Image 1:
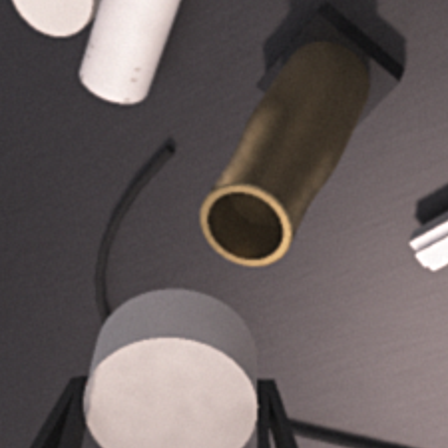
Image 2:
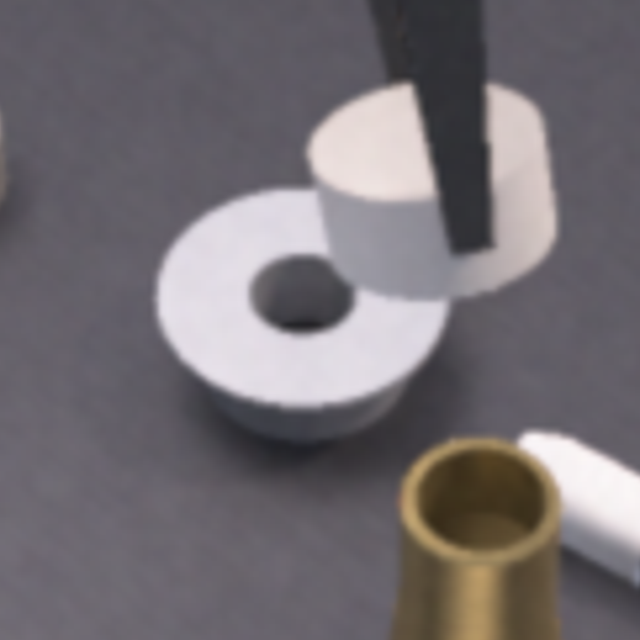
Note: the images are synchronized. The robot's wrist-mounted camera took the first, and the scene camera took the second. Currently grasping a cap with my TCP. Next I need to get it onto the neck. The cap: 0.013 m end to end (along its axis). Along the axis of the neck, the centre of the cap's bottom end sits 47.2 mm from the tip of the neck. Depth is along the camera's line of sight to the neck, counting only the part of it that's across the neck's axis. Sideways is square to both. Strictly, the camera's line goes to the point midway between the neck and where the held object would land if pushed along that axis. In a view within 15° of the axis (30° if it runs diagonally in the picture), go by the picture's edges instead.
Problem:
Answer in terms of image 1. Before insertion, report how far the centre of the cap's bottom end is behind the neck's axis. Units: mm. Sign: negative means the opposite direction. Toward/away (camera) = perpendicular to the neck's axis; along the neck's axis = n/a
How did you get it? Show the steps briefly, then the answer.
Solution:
Image 1: leading end at (176, 355), neck at (245, 226)
Image 2: leading end at (443, 239), neck at (481, 499)
Let g be the gap along the axis, d the offset away from image 1's camera, and s the offset to the right in image 1
s ≈ 0.7 mm
In image 1 it looks 24.0 mm out along the axis: 0.61 g + 0.8 d = 24.0
In image 2 it looks -5.7 mm across the axis (right is positive): 0.99 d + 0.15 s = -5.7
Solving: g = 47.0 mm, d = -5.9 mm
So: -5.9

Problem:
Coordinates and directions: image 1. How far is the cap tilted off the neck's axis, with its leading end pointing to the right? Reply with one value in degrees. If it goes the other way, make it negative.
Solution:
-14

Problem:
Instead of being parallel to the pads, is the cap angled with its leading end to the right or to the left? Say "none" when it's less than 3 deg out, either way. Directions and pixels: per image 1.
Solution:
none

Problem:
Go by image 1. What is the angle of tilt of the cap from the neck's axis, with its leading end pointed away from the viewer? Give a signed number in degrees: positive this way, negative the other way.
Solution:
12
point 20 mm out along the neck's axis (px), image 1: (213, 281)
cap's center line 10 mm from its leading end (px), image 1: (172, 395)
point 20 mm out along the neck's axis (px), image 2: (485, 400)
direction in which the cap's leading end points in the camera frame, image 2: [0.05, 0.78, 0.62]
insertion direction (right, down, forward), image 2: [-0.13, 0.59, 0.80]
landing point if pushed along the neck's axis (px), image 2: (437, 487)
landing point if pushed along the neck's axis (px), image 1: (258, 208)
